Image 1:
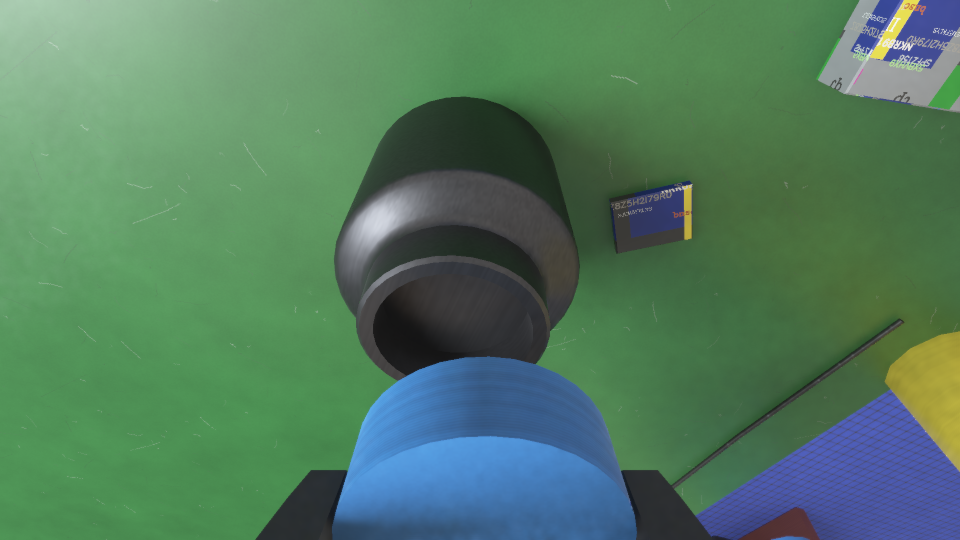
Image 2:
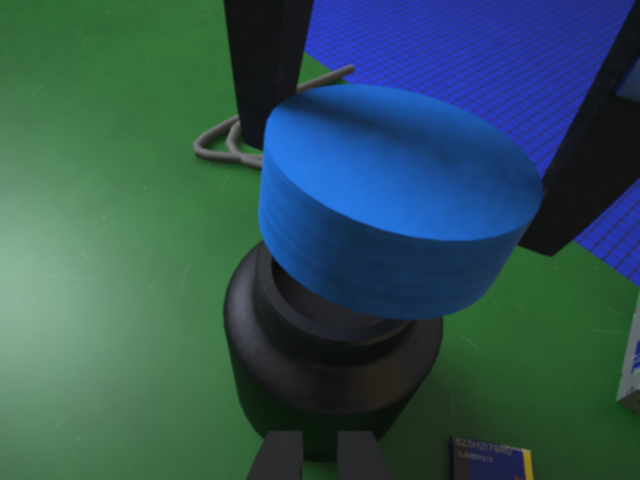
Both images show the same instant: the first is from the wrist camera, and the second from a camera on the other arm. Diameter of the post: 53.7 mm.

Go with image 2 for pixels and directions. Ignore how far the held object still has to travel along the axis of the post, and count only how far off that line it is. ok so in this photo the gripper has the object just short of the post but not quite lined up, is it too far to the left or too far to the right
too far to the right
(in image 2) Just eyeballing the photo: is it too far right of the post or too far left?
It's too far right.
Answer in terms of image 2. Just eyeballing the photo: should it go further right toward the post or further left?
It should go further left.
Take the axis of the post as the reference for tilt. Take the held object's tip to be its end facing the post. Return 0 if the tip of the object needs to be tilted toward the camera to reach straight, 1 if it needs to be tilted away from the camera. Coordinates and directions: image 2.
1
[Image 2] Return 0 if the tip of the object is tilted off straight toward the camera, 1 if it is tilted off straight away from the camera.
0
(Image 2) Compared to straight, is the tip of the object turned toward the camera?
Yes
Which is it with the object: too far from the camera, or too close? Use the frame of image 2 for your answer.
Too close to the camera, 8 mm.
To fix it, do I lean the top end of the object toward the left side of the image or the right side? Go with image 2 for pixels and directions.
Left side
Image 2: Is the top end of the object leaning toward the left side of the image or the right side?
Right side
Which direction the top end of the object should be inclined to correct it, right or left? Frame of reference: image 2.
It should be inclined to the left.
